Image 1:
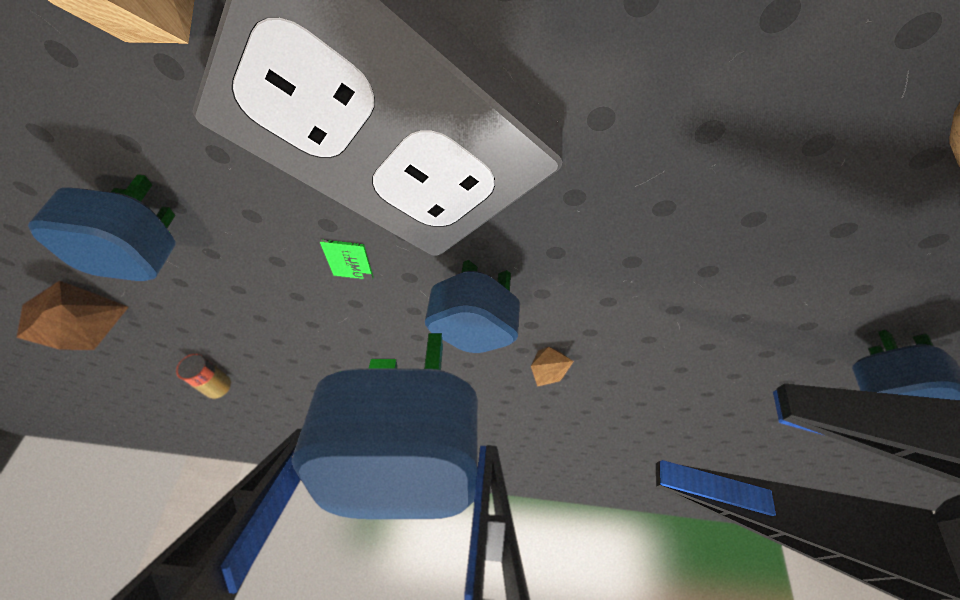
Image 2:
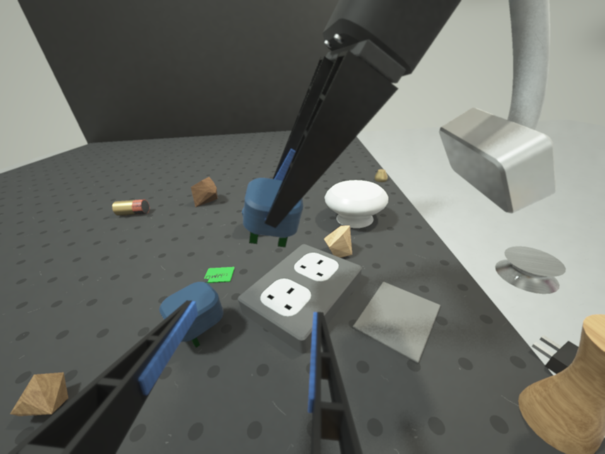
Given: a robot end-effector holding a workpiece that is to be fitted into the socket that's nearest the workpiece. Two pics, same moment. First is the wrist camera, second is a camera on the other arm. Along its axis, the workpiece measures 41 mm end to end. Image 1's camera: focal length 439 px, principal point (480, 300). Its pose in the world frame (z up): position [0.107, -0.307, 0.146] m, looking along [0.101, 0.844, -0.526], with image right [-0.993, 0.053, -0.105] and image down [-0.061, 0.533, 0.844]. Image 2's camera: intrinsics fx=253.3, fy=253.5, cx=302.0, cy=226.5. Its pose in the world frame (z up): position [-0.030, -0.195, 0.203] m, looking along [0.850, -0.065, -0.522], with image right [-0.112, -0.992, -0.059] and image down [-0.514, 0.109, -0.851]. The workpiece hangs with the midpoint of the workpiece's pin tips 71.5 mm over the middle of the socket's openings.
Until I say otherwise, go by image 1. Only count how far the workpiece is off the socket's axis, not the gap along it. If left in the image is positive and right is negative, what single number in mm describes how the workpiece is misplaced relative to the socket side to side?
-4.9 mm

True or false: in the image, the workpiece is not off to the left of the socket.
True

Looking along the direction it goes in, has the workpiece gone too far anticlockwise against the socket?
Yes

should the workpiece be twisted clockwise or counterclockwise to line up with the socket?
clockwise

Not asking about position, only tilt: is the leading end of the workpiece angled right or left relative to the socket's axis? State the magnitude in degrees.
left, 2 deg

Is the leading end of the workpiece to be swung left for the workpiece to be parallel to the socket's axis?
no

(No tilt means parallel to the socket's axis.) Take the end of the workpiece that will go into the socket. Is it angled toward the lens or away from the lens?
Away from the lens

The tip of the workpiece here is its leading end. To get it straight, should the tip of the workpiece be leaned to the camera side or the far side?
Lean it 16° to the camera side.

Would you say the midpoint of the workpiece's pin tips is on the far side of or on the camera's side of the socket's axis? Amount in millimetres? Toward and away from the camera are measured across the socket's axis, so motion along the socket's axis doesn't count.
far side, 6.5 mm
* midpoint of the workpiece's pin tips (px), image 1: (408, 361)
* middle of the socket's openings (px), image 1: (432, 184)
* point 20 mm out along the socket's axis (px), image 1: (423, 223)
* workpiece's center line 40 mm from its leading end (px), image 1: (388, 486)
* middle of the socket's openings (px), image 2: (285, 295)
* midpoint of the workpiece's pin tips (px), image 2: (268, 236)
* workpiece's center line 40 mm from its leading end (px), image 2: (275, 193)
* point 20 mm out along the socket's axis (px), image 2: (283, 280)
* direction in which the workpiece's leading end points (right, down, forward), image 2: [-0.21, 0.79, 0.58]
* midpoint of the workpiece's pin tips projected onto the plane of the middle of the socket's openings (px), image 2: (277, 298)
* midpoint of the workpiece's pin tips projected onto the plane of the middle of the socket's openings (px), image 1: (442, 199)
